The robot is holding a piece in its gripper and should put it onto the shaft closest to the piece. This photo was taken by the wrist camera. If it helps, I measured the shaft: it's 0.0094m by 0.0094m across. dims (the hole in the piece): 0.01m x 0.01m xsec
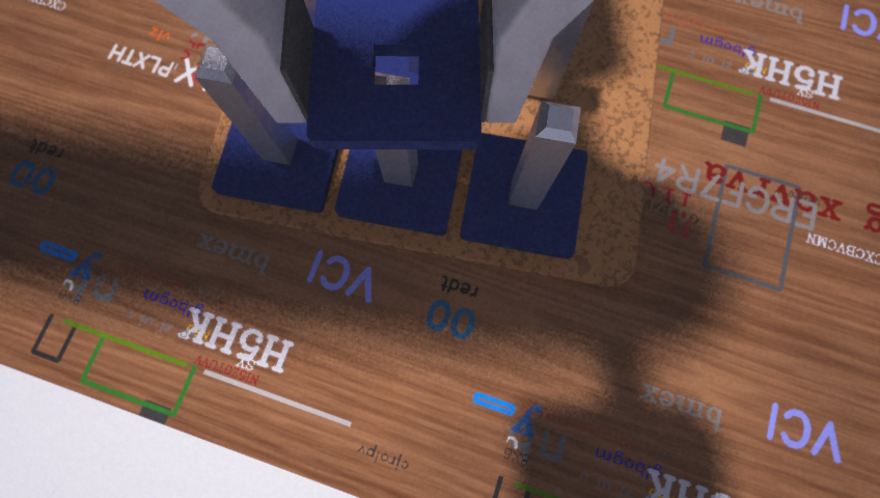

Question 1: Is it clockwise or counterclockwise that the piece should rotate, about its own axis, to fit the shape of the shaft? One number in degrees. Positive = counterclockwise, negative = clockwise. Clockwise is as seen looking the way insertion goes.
-11
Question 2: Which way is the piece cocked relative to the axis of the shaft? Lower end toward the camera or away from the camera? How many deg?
toward, 1 degree
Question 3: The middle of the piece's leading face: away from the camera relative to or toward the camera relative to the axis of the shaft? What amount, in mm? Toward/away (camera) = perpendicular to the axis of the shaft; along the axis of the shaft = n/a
away, 0.1 mm
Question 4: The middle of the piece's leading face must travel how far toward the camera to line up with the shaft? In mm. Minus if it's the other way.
0.1
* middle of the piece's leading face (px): (397, 75)
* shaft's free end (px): (385, 87)
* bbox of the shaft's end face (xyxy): [370, 75, 399, 100]
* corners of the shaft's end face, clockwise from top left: (376, 75), (399, 79), (394, 100), (370, 96)
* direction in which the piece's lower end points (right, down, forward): [-0.01, 0.26, 0.97]
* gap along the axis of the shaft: 4.2 mm
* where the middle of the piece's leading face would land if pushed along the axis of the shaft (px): (398, 85)
